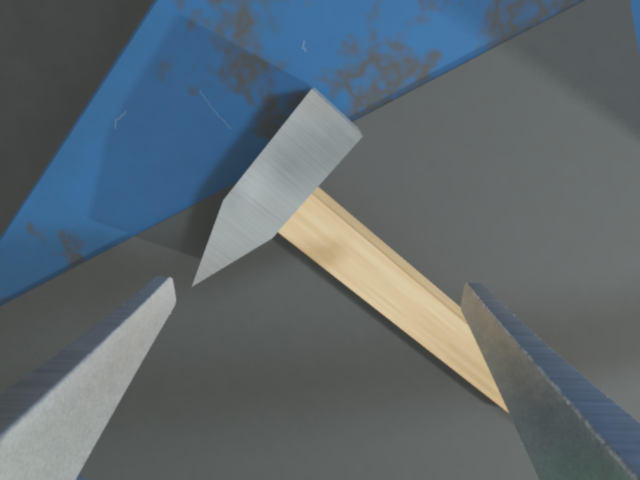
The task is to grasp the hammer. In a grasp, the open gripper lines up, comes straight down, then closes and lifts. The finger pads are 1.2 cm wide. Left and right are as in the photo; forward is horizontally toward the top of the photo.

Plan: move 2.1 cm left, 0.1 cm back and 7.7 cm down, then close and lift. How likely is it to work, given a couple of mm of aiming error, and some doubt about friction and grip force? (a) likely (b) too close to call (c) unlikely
c

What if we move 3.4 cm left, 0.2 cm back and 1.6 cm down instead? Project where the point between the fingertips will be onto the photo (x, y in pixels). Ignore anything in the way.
(236, 275)

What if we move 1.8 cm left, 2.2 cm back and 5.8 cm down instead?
(288, 271)
